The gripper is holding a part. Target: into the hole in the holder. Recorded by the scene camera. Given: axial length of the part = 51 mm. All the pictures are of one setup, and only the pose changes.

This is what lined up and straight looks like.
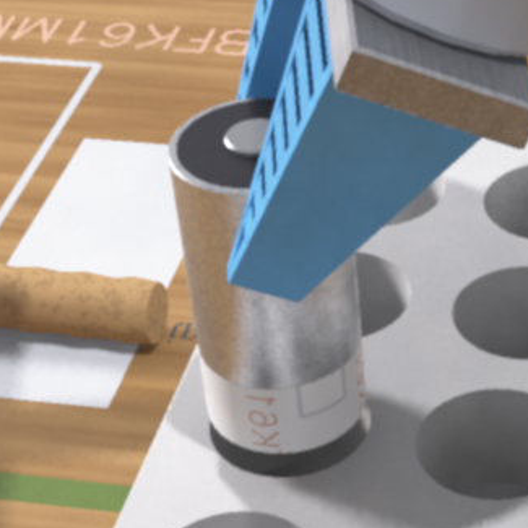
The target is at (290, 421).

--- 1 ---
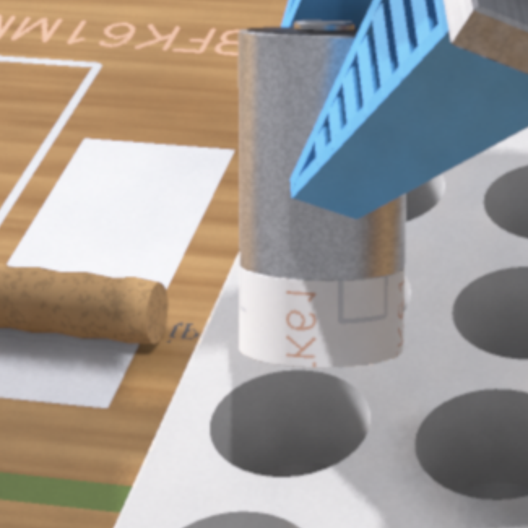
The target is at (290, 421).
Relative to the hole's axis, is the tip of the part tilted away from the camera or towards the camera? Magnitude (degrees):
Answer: Towards, 26 degrees
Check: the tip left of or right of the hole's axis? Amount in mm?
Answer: Right, 6 mm
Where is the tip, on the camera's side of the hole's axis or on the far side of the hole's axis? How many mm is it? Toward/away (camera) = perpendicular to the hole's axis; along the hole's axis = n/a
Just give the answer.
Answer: Camera's side, 2 mm
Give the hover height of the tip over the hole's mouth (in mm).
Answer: 16 mm

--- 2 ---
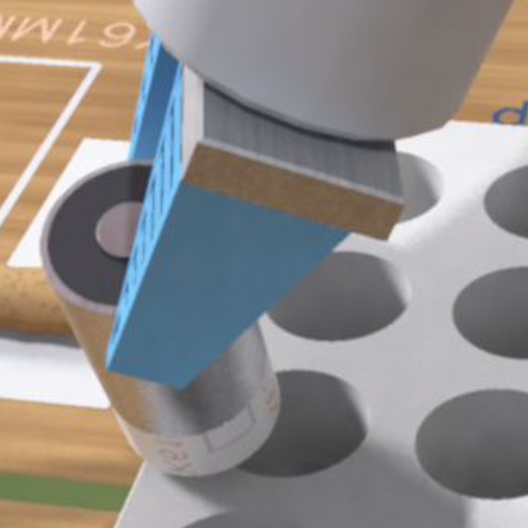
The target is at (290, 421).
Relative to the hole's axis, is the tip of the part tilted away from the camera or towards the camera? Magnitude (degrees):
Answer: Away, 19 degrees
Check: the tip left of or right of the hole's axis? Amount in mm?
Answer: Left, 14 mm
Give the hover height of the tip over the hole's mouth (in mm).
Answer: 5 mm

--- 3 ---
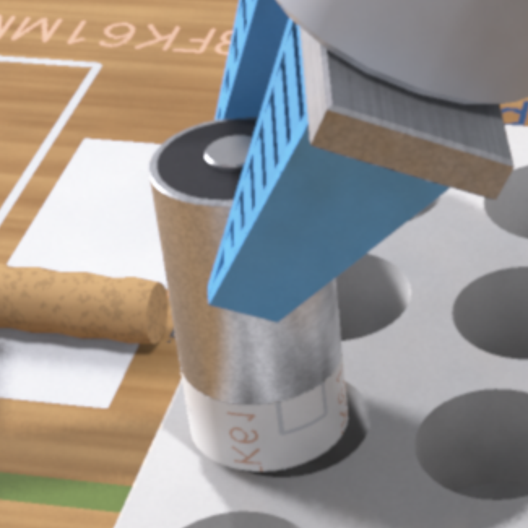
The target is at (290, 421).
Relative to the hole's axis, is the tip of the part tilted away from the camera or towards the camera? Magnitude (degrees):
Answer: Towards, 3 degrees
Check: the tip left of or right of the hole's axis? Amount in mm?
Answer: Left, 3 mm
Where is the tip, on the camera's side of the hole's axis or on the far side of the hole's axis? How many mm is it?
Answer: 0 mm
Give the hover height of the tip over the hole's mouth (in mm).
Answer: 1 mm

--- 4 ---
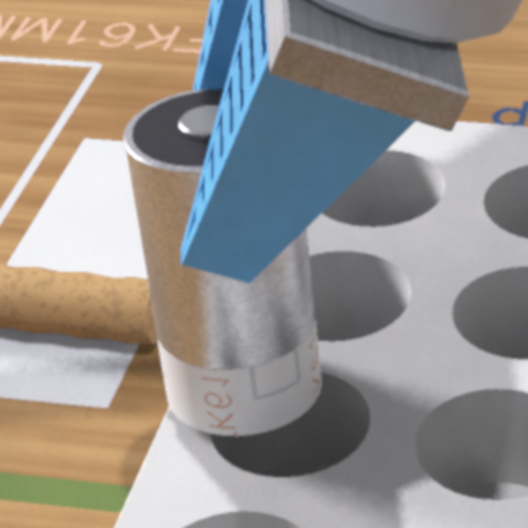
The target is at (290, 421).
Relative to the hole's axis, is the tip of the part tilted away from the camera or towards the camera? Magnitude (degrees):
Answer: Towards, 3 degrees
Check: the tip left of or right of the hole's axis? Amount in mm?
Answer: Left, 7 mm
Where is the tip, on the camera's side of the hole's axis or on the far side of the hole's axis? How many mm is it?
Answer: Far side, 8 mm
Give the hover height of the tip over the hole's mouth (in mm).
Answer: 1 mm

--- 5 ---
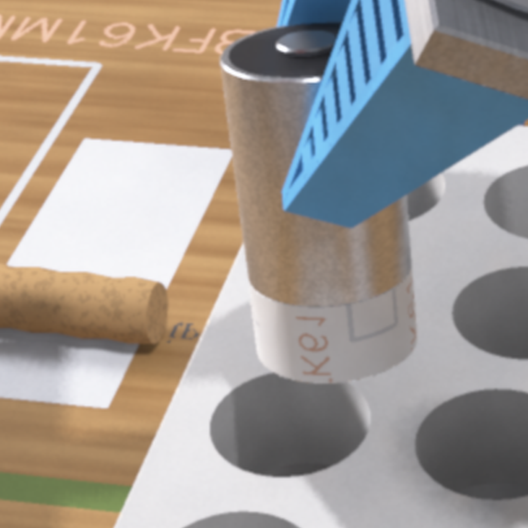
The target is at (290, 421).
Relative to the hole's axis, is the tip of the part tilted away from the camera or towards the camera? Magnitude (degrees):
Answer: Towards, 11 degrees
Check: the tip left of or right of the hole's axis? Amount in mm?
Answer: Right, 9 mm
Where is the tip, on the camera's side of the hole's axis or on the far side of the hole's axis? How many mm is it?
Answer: Far side, 2 mm
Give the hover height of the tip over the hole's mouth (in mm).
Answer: 13 mm

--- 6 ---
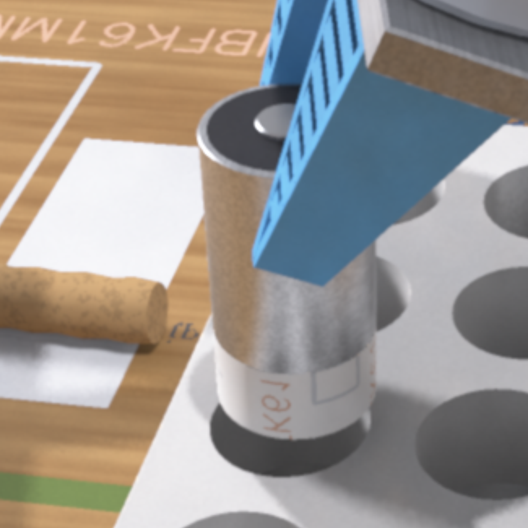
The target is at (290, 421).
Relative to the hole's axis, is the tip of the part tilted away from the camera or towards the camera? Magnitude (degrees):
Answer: 0 degrees
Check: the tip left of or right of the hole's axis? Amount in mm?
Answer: Right, 2 mm
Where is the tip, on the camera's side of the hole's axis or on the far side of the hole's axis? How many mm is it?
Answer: Far side, 2 mm
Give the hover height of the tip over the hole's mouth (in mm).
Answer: 5 mm

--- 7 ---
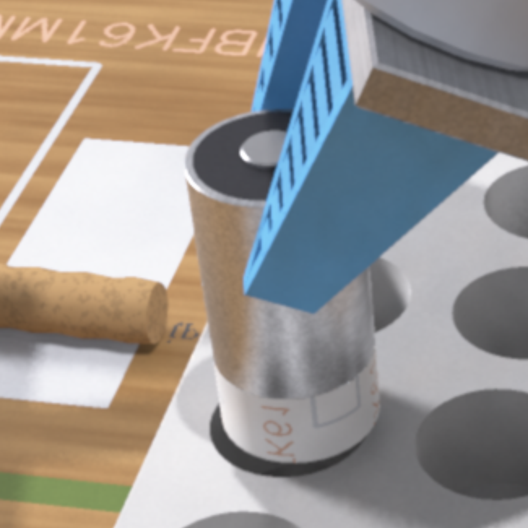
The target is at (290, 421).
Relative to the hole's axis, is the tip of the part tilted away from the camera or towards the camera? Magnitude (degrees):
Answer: 0 degrees
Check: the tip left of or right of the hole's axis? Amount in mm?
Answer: Right, 2 mm
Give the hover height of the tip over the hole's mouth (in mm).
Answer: 2 mm
